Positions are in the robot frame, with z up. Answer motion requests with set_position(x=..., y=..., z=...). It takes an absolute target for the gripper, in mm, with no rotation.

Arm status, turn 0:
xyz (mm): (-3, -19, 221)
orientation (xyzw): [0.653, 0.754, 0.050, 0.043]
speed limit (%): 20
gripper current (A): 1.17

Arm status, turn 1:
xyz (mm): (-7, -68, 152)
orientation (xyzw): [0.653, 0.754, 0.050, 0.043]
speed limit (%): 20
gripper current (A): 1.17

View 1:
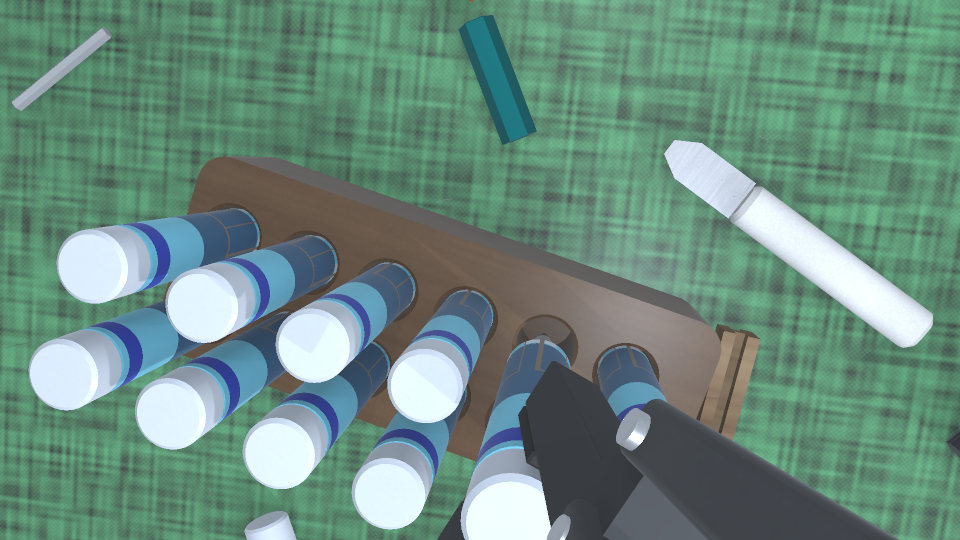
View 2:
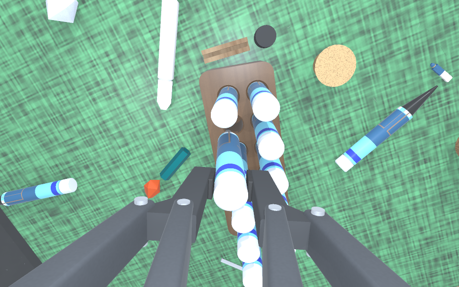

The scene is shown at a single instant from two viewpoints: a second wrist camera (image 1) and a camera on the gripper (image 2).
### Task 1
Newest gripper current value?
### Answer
1.17 A
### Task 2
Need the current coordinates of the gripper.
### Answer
(-7, -68, 152)
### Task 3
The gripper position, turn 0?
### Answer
(-3, -19, 221)
